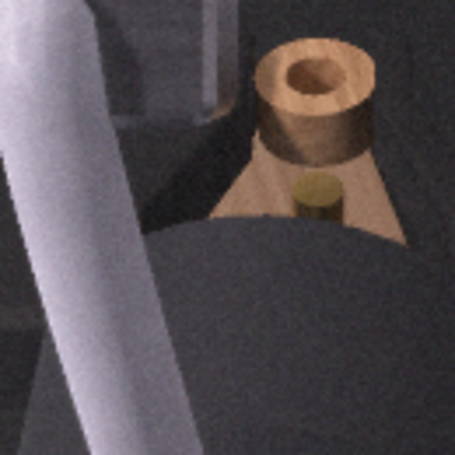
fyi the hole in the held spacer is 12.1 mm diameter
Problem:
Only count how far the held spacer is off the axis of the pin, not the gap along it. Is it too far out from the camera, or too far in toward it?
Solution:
Too far out from the camera, 2.6 mm.
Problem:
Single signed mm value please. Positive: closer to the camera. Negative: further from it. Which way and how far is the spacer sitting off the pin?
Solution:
-2.6
